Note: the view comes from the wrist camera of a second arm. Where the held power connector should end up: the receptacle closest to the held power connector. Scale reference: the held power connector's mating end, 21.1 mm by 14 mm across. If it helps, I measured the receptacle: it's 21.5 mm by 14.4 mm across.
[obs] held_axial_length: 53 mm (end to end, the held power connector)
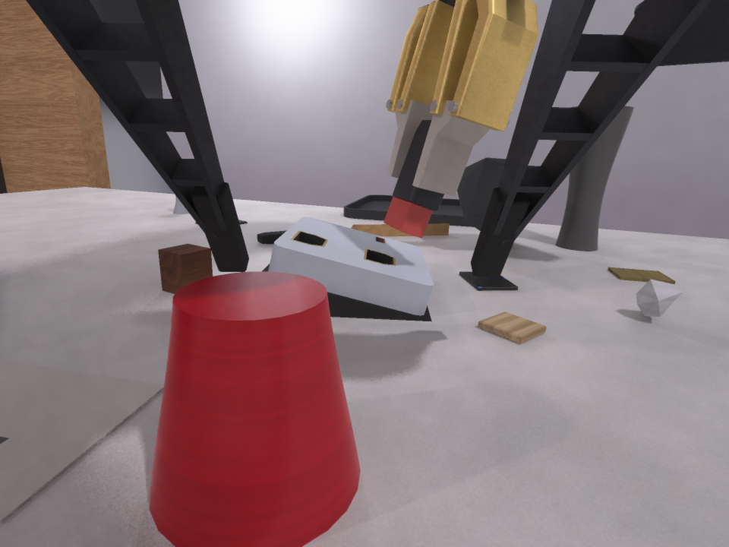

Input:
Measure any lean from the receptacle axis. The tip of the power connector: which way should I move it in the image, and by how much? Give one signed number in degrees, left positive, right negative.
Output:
-4°
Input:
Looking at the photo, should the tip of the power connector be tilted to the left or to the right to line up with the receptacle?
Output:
To the right.
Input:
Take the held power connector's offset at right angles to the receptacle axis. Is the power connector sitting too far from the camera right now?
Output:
No
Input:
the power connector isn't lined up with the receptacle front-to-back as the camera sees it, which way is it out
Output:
forward, toward the camera
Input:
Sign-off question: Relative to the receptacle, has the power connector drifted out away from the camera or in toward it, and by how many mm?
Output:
In toward the camera, 5.2 mm
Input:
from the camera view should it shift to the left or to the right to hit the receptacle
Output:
to the left
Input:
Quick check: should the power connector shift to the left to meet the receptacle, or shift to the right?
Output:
It should shift to the left.
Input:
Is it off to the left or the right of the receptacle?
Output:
right
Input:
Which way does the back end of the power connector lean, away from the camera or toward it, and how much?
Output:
Away from the camera, 6 degrees.
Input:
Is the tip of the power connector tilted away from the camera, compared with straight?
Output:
No
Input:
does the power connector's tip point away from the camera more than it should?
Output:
no
